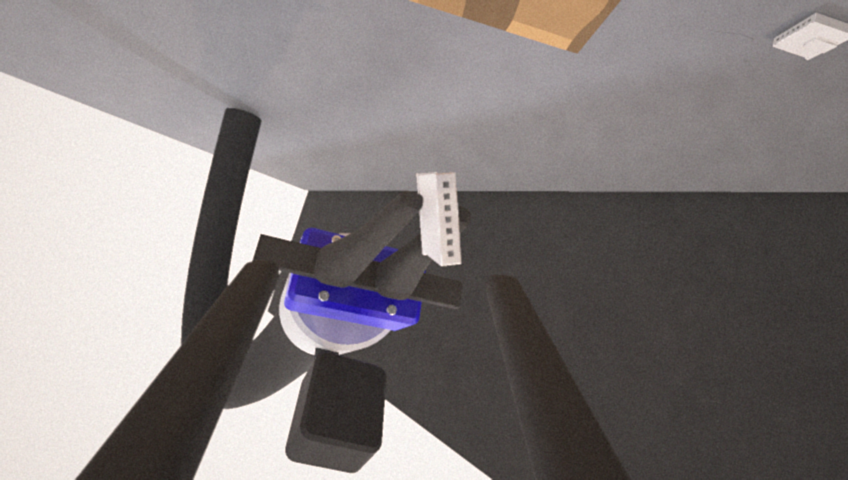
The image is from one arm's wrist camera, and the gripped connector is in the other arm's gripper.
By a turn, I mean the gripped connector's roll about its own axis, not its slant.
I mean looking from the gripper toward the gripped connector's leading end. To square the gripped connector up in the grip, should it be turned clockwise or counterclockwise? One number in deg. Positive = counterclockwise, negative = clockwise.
+21

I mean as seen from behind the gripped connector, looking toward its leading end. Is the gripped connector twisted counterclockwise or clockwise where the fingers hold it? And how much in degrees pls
Clockwise, 21°

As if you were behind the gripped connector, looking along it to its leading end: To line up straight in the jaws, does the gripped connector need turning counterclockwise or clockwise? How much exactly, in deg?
Counterclockwise, 21°
